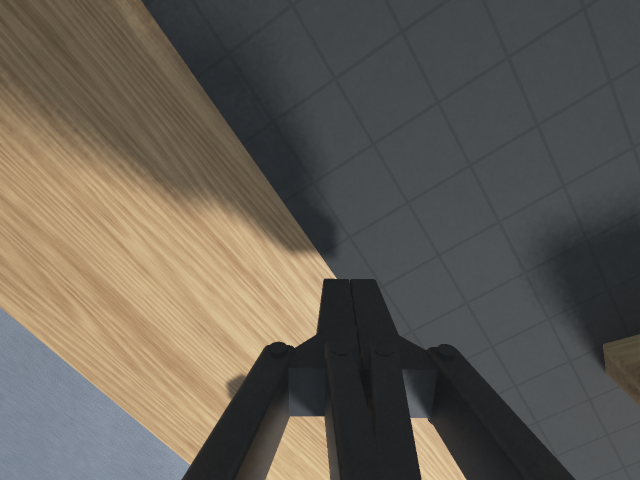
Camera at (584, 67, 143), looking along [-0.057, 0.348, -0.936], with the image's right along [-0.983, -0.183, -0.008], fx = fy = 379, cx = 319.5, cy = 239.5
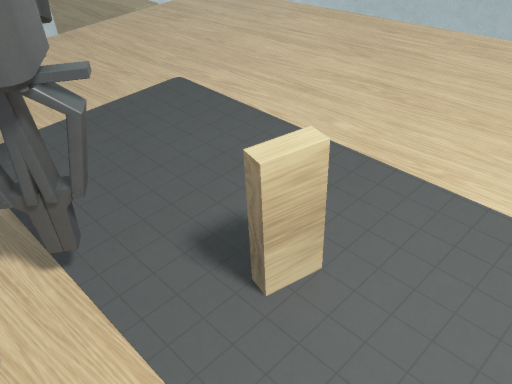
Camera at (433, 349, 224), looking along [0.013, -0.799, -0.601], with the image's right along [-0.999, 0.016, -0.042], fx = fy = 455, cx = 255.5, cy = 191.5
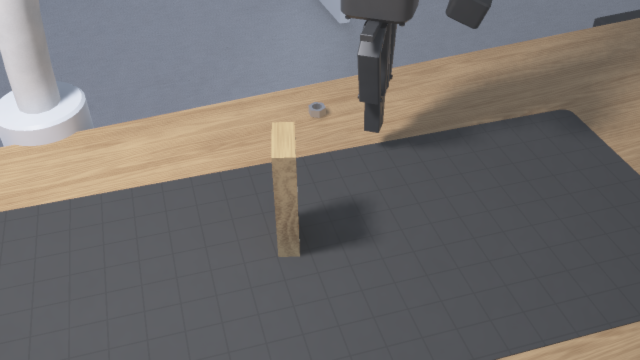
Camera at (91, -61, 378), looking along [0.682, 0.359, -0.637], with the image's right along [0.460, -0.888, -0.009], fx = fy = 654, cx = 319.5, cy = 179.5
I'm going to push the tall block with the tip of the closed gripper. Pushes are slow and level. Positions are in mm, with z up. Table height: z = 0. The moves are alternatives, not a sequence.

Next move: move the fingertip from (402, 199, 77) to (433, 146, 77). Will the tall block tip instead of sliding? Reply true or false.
true

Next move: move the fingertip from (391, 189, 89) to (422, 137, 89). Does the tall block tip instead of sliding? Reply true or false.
true
